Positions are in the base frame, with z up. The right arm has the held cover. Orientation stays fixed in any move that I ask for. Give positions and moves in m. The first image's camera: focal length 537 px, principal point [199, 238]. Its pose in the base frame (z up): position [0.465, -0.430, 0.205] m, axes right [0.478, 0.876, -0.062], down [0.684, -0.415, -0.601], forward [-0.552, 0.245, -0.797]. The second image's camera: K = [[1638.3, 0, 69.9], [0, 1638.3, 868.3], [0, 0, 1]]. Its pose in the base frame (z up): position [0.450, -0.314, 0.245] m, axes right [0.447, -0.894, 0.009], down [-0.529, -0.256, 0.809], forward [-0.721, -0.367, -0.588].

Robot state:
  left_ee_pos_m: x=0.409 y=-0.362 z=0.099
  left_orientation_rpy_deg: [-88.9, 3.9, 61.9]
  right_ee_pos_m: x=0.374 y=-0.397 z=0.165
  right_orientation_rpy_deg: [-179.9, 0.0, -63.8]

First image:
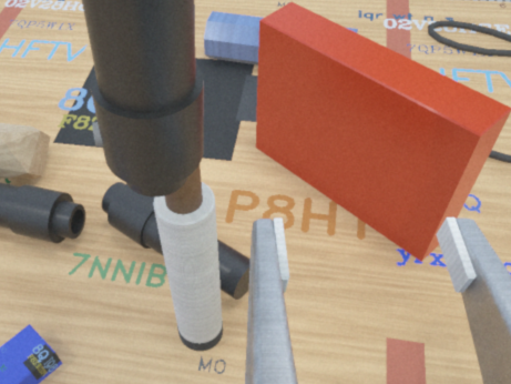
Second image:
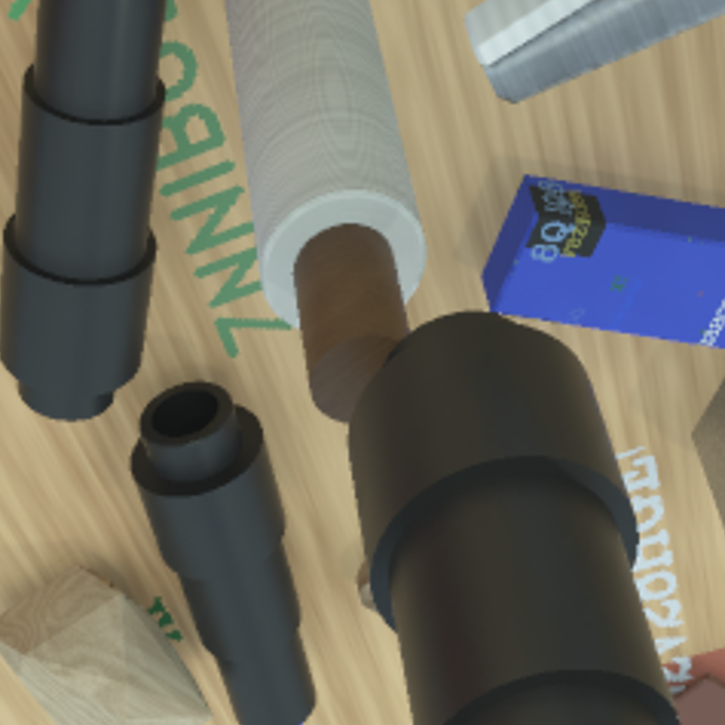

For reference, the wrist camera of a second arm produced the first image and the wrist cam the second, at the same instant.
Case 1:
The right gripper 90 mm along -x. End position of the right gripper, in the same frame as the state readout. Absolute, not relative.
x=0.284 y=-0.397 z=0.165

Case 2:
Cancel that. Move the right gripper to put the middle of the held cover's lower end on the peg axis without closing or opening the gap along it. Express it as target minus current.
x=-0.005 y=0.009 z=0.000

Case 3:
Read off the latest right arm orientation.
[-179.9, 0.0, -63.8]
